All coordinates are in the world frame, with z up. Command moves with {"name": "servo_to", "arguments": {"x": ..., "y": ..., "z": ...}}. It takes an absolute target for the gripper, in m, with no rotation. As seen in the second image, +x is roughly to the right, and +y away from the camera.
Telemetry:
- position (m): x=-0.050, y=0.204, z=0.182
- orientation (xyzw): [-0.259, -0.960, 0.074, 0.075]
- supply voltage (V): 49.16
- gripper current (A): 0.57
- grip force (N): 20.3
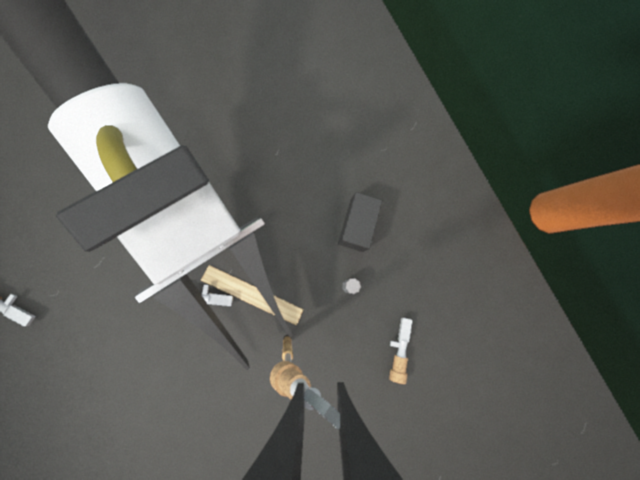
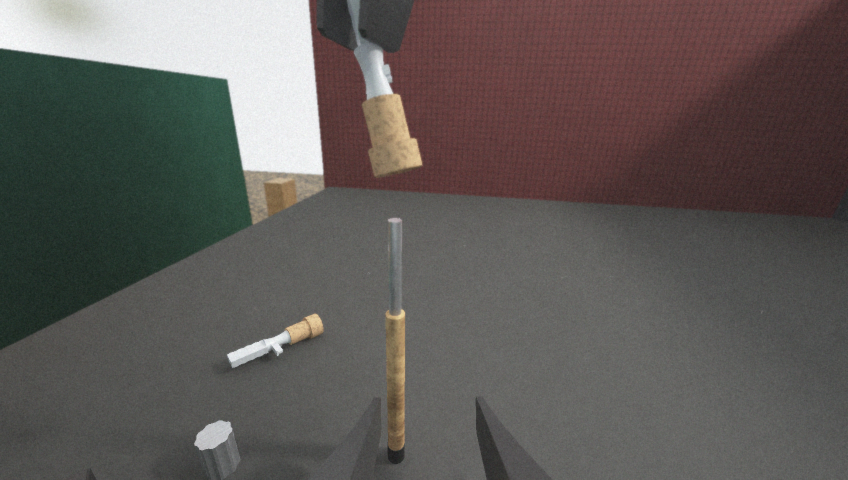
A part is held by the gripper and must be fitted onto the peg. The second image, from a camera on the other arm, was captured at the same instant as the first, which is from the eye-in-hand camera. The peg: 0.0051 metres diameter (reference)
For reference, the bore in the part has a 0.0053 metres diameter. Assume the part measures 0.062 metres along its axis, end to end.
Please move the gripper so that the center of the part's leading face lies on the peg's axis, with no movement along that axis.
{"name": "servo_to", "arguments": {"x": -0.052, "y": 0.206, "z": 0.182}}
